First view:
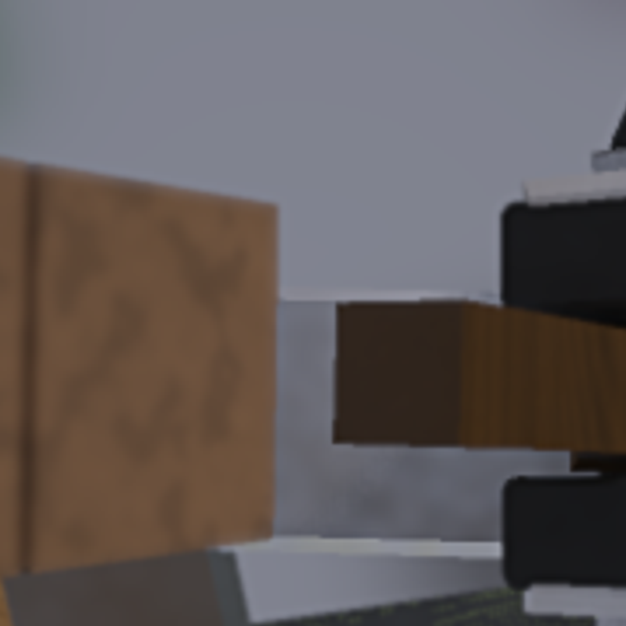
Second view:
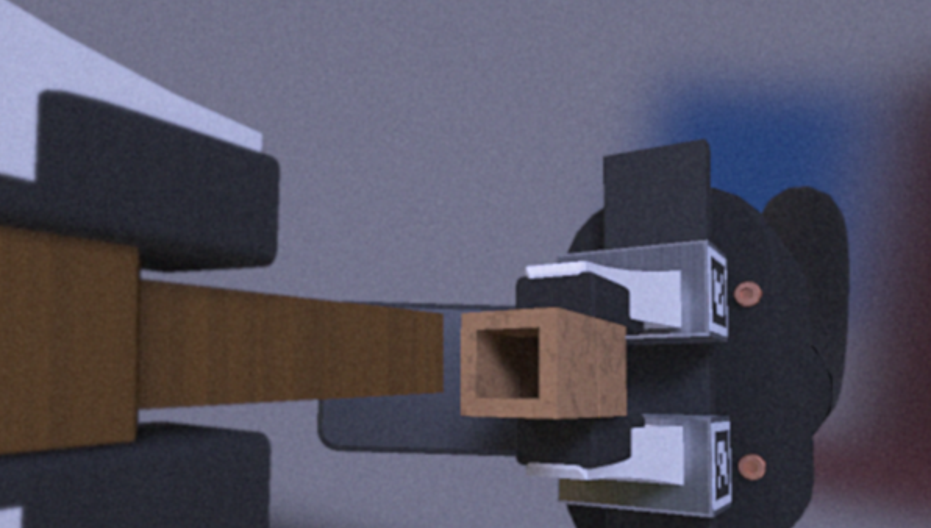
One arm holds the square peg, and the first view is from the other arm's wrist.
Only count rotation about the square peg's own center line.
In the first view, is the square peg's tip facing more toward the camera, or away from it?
Toward
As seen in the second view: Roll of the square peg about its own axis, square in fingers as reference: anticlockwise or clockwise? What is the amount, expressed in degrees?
Anticlockwise, 2°
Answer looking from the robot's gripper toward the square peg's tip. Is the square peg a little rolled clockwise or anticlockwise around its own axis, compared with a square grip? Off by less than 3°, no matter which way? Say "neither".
neither
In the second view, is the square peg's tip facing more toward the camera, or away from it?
Away
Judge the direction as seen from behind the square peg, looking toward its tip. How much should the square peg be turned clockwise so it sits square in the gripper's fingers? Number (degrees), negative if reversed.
2
